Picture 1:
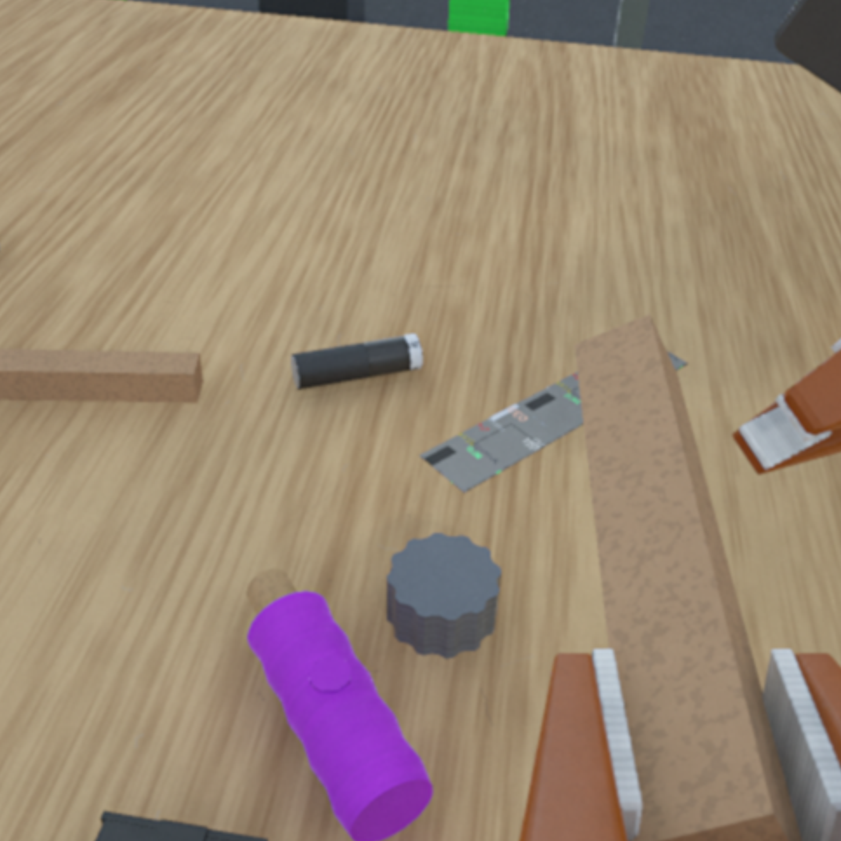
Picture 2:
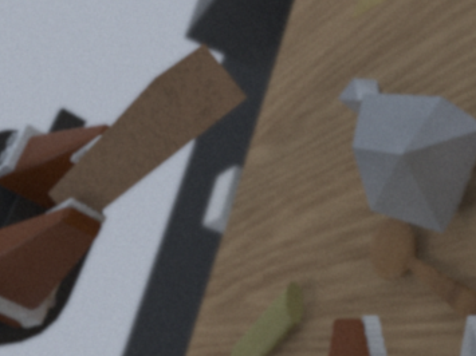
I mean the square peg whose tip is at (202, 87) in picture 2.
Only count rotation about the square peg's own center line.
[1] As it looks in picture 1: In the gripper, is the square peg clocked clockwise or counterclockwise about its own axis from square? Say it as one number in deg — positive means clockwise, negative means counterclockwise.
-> -27
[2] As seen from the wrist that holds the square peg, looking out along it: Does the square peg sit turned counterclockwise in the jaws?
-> Yes
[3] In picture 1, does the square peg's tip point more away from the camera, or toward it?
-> Away
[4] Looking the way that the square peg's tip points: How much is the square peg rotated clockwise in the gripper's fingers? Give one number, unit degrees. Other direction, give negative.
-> -27
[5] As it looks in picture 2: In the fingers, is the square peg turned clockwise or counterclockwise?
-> Clockwise
